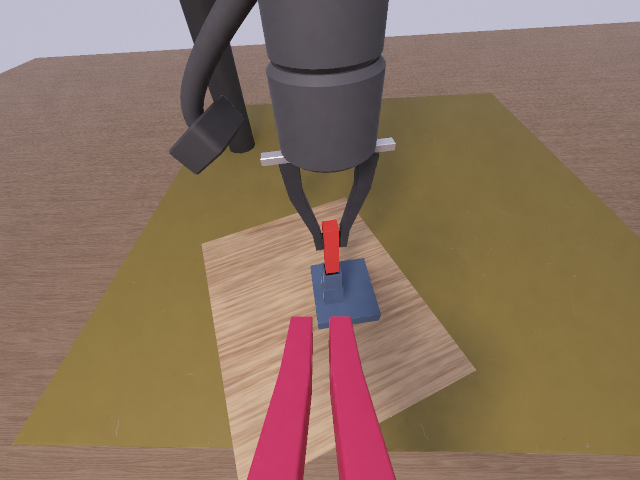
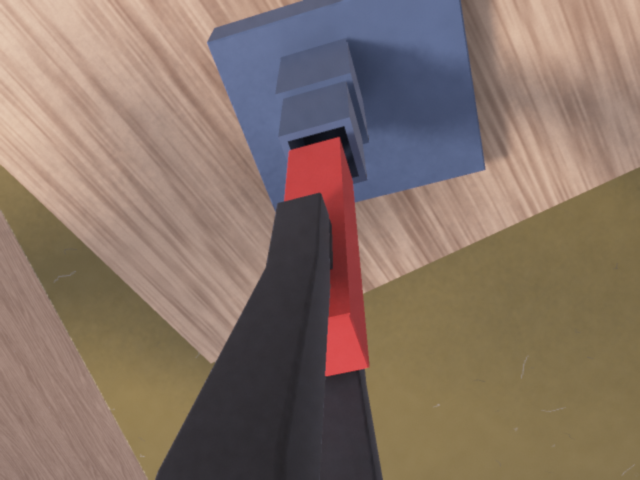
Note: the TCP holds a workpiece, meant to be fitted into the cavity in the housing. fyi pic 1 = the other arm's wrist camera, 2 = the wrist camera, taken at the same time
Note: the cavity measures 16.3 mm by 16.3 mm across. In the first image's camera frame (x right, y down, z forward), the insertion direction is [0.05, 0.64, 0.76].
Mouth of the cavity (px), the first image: [331, 268]
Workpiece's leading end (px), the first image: [331, 267]
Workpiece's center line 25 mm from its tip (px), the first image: [331, 254]
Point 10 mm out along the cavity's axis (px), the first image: [331, 263]
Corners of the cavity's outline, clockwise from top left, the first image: [323, 264], [337, 262], [339, 273], [325, 275]
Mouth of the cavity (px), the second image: [324, 159]
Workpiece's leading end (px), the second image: [321, 165]
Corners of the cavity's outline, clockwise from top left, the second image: [287, 141], [344, 125], [359, 176], [305, 190]
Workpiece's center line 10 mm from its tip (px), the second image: [321, 184]
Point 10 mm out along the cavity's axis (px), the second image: [324, 176]
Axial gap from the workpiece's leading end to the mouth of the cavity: 3.7 mm
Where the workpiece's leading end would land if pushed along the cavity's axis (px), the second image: [321, 159]
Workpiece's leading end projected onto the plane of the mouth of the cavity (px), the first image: [331, 269]
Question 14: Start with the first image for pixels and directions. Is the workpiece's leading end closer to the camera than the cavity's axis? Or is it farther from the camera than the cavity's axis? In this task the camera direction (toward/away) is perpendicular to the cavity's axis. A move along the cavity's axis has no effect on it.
Closer
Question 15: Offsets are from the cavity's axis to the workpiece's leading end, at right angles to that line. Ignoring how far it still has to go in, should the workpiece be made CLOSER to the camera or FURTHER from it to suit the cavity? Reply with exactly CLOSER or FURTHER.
FURTHER
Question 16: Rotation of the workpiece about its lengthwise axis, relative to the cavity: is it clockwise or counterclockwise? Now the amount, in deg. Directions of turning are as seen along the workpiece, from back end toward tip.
0 degrees
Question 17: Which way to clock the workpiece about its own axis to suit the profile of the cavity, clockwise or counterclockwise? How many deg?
0 degrees
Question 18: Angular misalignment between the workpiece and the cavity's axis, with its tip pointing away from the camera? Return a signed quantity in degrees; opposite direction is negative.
0
